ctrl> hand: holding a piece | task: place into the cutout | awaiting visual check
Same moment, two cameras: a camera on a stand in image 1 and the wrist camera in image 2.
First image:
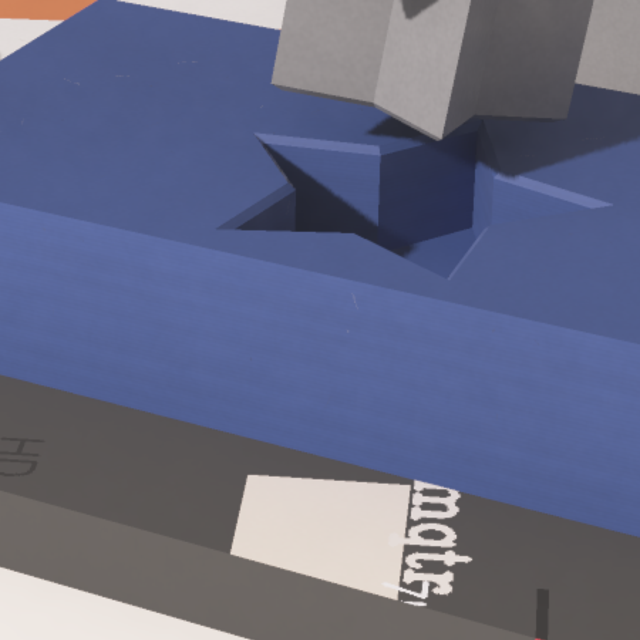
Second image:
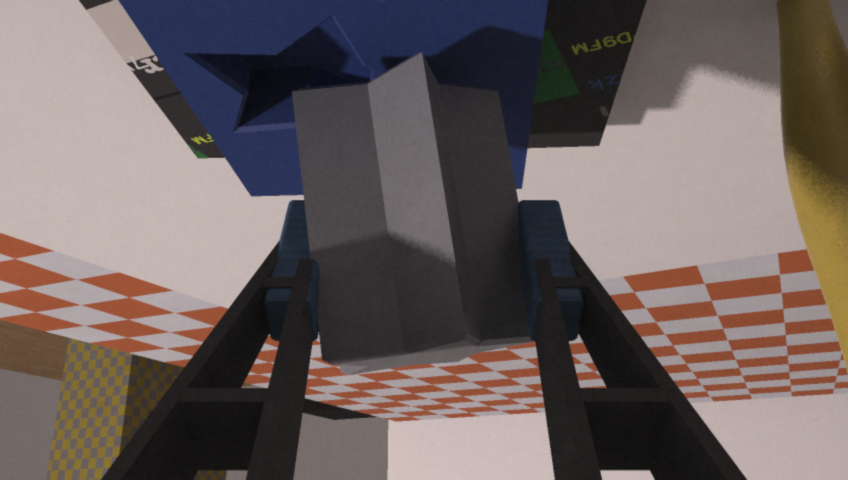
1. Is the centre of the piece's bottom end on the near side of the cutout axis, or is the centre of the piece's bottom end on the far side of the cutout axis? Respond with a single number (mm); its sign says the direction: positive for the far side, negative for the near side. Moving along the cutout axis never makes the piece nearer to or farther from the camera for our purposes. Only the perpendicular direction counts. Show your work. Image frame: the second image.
The second image: leading end at (390, 102), cutout at (314, 93)
The first image: leading end at (409, 91), cutout at (402, 190)
Let g be the gap along the axis, d the offset away from the second image's camera, and s the offset to the right in the second image
s ≈ 15.9 mm
In the second image it looks 0.6 mm out along the axis: 0.86 g + 0.51 d - 0.03 s = 0.6
In the first image it looks 0.5 mm across the axis (right is positive): 0.84 d + 0.54 s = 0.5
Solving: g = 7.0 mm, d = -9.6 mm
Answer: -9.6
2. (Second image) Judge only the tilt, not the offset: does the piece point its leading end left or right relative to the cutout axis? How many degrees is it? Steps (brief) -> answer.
Leading end at (390, 102)
50 mm back along its center line: (426, 347)
If it were straight, that would be at (386, 345)
The difference has a component of 41.1 px right
At about 5.43 px/mm, that's 41.1 / 5.43 = 7.6 mm
Its back end leans asin(7.6 / 50) = 9° that way, so its leading end points left
Answer: Left, 9 degrees
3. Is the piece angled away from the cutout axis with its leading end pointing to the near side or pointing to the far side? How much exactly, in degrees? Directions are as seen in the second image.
Near side, 5 degrees
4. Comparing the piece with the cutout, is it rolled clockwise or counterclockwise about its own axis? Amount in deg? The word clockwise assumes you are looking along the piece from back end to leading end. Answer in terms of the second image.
Clockwise, 2 degrees
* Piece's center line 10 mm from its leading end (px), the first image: (423, 23)
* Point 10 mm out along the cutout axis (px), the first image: (404, 121)
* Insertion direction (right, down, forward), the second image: [0.00, -0.94, 0.35]
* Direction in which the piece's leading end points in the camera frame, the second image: [-0.14, -0.96, 0.24]
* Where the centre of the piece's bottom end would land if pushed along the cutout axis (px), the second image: (390, 73)
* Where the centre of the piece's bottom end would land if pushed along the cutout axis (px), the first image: (407, 137)
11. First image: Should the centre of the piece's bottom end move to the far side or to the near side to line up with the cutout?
Near side
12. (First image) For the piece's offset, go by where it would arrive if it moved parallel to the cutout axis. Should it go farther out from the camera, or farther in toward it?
Farther in toward the camera, 18.5 mm.
